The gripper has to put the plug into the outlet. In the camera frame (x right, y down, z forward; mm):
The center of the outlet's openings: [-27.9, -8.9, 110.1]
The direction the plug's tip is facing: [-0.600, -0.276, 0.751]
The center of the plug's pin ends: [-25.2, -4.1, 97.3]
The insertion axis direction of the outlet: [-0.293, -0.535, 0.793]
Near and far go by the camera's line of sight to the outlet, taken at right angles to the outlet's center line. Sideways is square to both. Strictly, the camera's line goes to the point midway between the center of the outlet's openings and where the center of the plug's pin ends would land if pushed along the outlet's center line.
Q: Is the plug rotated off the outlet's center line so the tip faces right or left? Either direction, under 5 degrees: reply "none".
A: Left
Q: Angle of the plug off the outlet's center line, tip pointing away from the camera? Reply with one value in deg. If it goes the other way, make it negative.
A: 11
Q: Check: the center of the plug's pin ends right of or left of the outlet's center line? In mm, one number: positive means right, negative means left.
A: -1.3
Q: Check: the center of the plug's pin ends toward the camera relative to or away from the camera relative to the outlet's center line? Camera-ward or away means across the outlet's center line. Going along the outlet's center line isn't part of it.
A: Toward
